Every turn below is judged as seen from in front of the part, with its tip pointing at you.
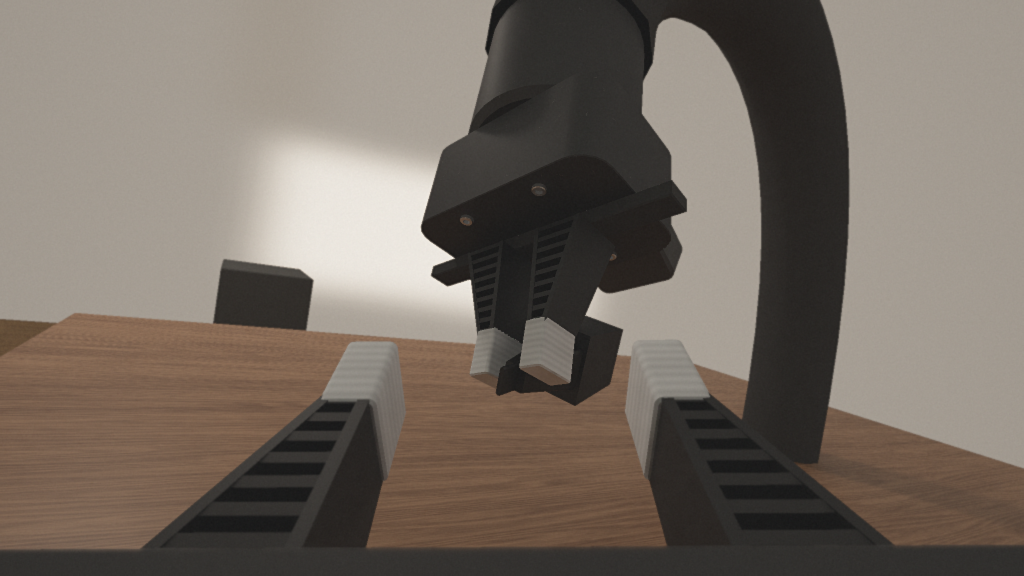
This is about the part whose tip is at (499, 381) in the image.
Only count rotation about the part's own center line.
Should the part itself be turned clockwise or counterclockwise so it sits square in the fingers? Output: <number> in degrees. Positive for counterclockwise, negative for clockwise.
28.6
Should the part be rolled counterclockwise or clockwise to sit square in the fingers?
Counterclockwise
